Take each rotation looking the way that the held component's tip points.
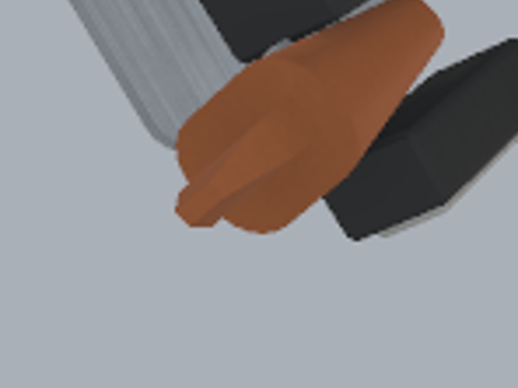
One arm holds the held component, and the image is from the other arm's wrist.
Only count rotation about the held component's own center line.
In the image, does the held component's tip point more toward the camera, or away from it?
toward

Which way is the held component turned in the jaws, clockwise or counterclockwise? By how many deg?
clockwise, 13°
